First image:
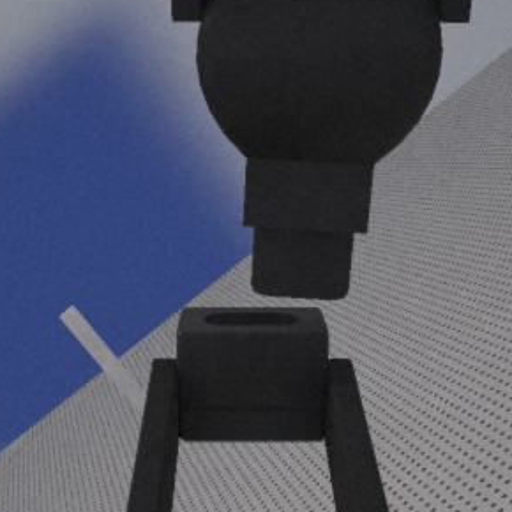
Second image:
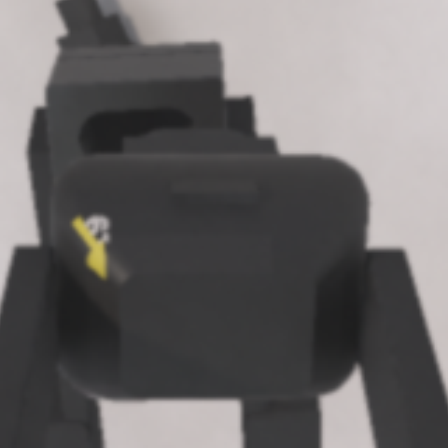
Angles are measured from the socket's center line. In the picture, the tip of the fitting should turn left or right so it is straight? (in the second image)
right
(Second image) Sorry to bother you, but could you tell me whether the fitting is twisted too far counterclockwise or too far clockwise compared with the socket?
Clockwise
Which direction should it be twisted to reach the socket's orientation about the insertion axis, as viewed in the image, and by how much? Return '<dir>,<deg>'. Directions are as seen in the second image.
counterclockwise,4
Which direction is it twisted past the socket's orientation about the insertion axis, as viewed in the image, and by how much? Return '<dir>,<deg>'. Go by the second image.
clockwise,4
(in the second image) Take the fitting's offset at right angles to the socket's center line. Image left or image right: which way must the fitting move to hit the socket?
Image left
